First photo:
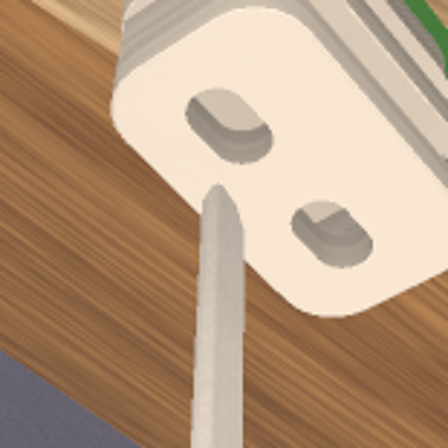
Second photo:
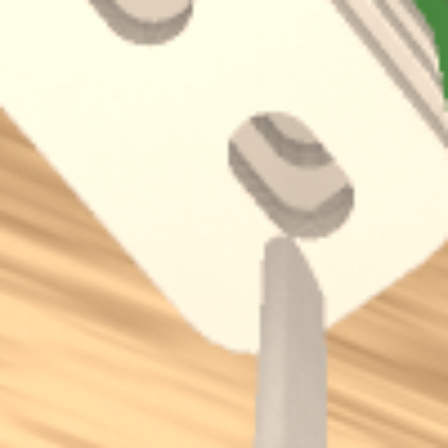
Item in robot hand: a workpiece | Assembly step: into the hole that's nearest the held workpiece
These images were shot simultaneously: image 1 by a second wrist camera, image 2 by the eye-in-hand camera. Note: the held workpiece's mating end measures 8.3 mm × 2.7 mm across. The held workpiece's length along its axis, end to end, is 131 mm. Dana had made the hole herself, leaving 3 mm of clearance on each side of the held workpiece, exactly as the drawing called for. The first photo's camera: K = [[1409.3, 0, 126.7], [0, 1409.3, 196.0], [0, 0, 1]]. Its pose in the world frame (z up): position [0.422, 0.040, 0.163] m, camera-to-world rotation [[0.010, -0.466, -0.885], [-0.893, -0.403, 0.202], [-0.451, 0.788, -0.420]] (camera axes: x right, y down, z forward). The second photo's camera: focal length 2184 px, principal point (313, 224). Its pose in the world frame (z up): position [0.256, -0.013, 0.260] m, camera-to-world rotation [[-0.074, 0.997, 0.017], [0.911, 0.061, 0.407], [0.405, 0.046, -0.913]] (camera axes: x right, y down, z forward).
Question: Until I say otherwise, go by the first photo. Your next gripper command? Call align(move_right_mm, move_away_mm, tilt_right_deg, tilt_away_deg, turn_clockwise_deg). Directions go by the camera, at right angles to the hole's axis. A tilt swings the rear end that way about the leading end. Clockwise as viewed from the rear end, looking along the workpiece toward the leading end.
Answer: align(0.5, 1.3, 0, 0, -9)
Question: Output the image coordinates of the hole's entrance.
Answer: (229, 127)
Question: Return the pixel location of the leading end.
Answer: (224, 197)
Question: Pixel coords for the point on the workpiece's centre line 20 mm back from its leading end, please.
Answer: (220, 308)
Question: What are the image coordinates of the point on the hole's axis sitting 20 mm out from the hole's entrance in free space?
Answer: (227, 223)
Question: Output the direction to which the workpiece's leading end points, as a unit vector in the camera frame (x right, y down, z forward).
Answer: [0.07, -0.65, 0.76]
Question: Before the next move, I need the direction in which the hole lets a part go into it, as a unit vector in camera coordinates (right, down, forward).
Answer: [0.07, -0.65, 0.76]
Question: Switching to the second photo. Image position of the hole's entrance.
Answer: (291, 176)
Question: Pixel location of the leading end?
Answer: (295, 258)
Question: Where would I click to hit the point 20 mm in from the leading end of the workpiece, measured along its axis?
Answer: (293, 356)
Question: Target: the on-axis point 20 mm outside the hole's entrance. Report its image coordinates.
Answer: (289, 259)
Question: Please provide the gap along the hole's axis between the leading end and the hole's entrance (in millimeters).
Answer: 16.6
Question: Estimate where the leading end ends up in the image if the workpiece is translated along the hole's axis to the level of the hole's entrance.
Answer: (296, 189)
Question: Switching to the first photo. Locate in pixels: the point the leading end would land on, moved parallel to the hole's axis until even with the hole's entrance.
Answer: (226, 119)
